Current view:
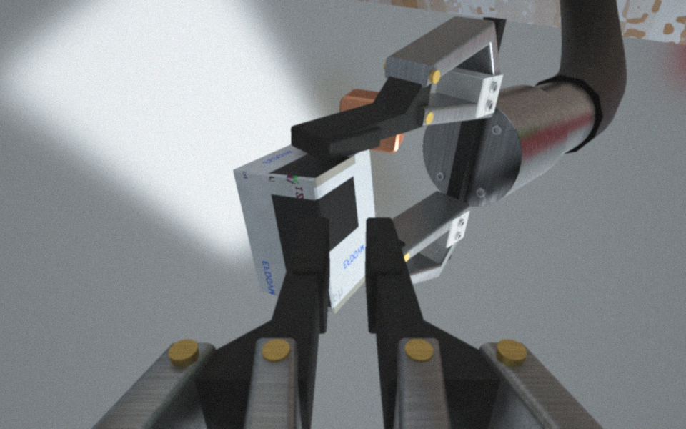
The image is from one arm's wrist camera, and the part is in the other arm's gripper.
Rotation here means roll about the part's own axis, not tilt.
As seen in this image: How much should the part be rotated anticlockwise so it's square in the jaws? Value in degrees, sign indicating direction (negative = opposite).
-11
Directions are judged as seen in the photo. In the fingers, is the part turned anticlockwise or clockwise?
anticlockwise
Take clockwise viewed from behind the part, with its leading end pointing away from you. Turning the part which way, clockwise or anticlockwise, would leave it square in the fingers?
anticlockwise
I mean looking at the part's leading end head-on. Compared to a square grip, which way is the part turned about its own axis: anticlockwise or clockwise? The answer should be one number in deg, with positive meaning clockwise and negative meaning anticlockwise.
-11
